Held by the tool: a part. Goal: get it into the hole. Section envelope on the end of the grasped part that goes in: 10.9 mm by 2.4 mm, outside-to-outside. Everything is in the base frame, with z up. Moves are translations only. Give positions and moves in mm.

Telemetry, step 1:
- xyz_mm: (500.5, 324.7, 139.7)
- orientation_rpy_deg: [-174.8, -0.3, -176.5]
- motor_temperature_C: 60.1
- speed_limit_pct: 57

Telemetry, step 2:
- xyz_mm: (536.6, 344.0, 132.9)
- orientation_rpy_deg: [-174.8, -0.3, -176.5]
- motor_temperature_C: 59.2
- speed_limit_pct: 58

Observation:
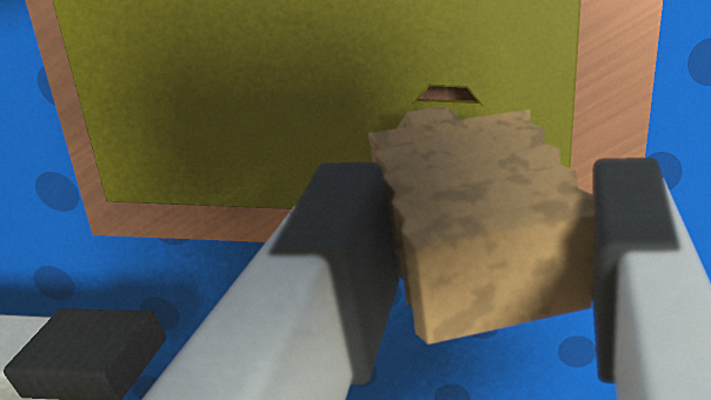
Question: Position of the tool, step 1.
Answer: (500.5, 324.7, 139.7)
